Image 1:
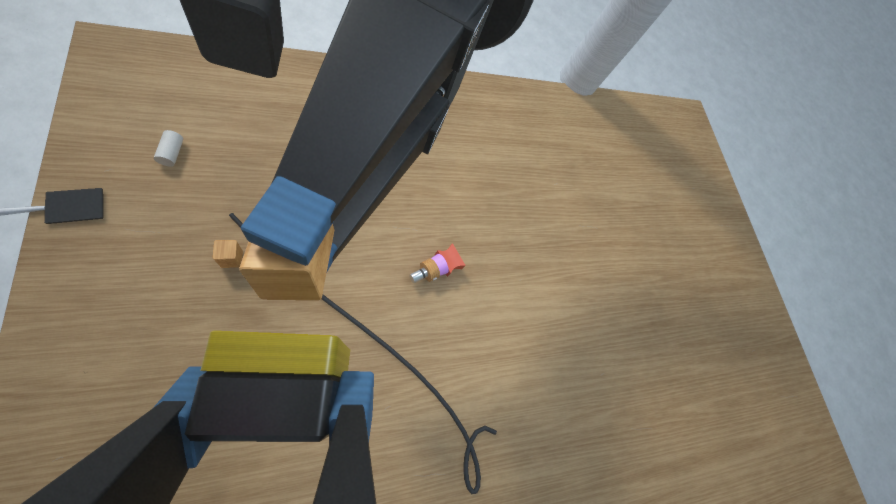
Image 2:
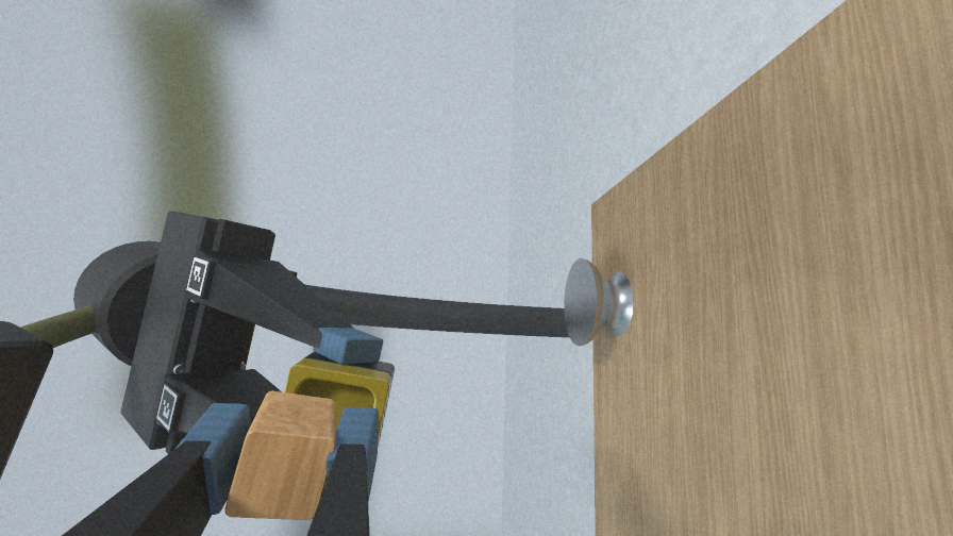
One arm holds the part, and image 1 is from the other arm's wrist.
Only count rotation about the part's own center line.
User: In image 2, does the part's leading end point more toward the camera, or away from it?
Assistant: away
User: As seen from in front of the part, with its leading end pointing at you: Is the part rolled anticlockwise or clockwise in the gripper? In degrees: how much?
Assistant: anticlockwise, 11°
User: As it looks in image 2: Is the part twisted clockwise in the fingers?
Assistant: yes
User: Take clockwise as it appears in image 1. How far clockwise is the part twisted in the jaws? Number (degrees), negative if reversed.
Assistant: -11
